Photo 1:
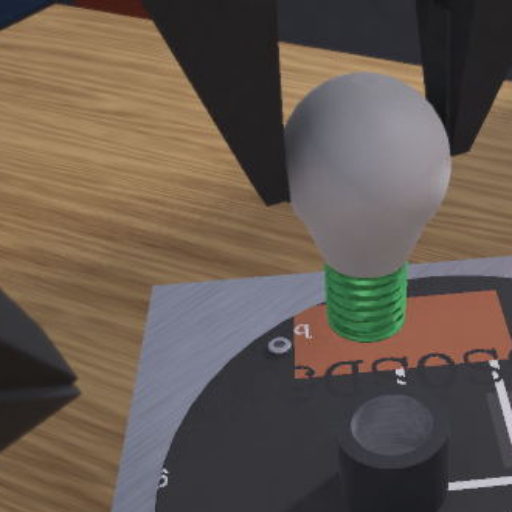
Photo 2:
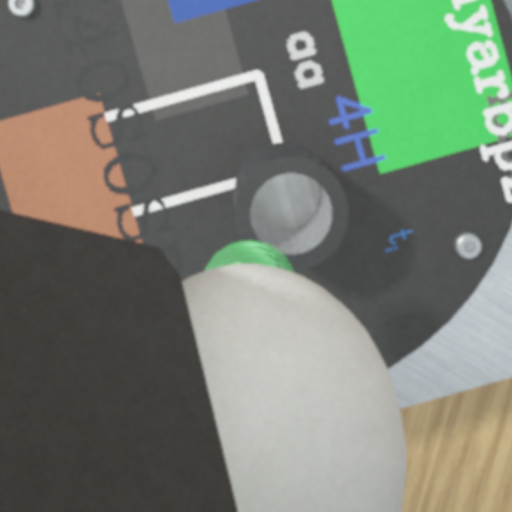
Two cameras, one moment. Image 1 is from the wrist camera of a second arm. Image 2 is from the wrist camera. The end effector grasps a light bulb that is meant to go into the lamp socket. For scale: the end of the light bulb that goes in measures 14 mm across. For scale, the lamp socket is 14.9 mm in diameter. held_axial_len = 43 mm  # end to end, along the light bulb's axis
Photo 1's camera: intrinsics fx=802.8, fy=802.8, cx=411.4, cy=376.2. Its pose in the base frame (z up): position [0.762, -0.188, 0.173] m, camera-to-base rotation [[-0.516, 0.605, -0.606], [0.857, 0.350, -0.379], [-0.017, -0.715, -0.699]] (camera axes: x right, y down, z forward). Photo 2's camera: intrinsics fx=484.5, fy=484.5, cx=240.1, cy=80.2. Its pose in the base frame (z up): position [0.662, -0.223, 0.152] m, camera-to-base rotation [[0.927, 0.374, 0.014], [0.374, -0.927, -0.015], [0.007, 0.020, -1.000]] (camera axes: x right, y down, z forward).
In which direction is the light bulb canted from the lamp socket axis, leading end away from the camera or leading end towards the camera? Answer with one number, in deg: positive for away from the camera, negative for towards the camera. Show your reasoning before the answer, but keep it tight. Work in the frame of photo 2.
If it were straight, the light bulb would be seen about 24° from end-on
It's seen about 21° from end-on
Its tail end leans 24 - 21 = 3° towards the camera, so its leading end points away from the camera
Answer: +3
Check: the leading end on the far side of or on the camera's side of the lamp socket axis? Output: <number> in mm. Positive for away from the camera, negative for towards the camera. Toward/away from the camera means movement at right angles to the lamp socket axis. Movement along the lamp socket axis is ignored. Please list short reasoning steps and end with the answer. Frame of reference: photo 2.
Photo 2: leading end at (249, 285), lamp socket at (291, 213)
Photo 1: leading end at (366, 319), lamp socket at (392, 423)
Let g be the gap along the axis, d the offset away from photo 2's camera, and s the offset to the right in photo 2
s ≈ -9.1 mm
In photo 2 it looks 7.4 mm out along the axis: 0.3 g + 0.94 d + 0.15 s = 7.4
In photo 1 it looks 18.5 mm out along the axis: 0.67 g + 0.01 d - 0.74 s = 18.5
Solving: g = 17.5 mm, d = 3.7 mm
Answer: +3.7
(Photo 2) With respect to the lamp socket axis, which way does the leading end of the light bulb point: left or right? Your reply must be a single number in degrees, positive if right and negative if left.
+1
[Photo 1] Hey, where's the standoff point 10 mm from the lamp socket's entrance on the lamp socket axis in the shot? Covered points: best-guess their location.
(390, 385)
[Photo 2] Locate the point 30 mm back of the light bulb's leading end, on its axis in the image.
(247, 425)
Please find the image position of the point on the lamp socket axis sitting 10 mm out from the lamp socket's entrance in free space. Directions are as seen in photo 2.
(298, 232)
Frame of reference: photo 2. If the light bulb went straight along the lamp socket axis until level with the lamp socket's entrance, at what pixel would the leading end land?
(246, 243)
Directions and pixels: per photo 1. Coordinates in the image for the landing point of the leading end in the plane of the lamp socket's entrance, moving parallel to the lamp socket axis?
(371, 389)
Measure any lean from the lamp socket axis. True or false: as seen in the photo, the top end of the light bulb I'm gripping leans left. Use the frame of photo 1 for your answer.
False
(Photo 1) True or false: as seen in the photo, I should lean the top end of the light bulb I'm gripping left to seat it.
True
